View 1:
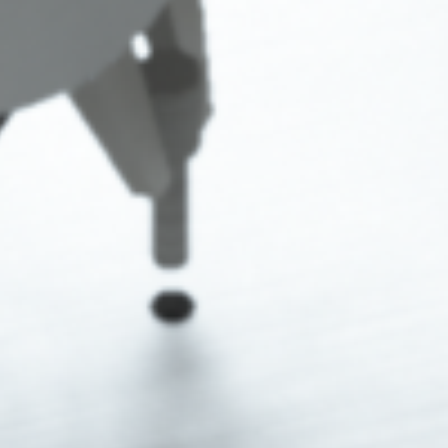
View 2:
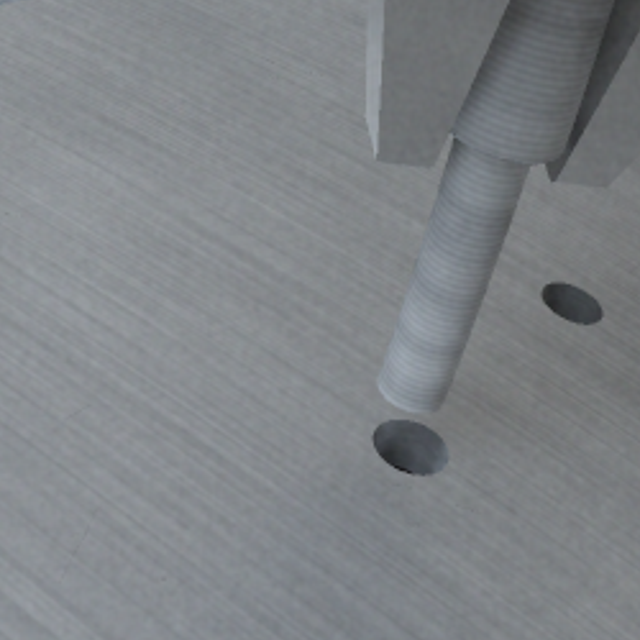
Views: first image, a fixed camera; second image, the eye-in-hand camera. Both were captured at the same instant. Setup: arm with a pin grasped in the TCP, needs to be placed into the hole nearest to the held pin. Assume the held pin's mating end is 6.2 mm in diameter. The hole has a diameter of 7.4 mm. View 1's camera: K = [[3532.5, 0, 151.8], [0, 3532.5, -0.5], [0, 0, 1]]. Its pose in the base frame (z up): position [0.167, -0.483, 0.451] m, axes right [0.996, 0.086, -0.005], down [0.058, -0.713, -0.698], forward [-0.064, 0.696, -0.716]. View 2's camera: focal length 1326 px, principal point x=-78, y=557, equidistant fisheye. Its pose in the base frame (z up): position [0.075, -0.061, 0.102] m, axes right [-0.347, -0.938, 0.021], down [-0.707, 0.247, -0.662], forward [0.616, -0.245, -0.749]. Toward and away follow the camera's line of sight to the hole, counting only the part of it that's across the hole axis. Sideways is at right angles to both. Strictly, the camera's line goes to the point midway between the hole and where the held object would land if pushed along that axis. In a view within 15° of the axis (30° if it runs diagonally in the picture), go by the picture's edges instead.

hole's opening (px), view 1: x=172, y=306
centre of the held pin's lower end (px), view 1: x=171, y=256
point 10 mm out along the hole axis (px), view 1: x=172, y=264
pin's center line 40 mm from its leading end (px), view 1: x=167, y=79
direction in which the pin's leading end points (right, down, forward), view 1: [0.02, 0.70, 0.71]
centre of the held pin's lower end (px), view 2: x=411, y=389
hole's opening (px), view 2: x=411, y=446
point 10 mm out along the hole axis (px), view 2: x=441, y=363
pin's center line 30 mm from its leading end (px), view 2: x=512, y=87
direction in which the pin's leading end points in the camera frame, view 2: [-0.02, 0.65, 0.76]
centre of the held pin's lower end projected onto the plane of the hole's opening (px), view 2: x=386, y=457
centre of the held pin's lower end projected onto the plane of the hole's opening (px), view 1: x=171, y=290
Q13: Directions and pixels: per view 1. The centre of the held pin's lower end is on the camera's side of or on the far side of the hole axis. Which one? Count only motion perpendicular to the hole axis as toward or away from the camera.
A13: far side
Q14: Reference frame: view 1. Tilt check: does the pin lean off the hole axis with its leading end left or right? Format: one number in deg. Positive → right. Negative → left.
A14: 1
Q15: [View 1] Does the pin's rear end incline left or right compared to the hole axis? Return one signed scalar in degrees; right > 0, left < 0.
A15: -1
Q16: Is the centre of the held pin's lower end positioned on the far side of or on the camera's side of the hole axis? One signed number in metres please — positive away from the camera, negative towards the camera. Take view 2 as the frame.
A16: -0.0027
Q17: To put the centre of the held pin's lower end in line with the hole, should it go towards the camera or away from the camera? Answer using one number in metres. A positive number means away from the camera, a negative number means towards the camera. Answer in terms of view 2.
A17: 0.0027
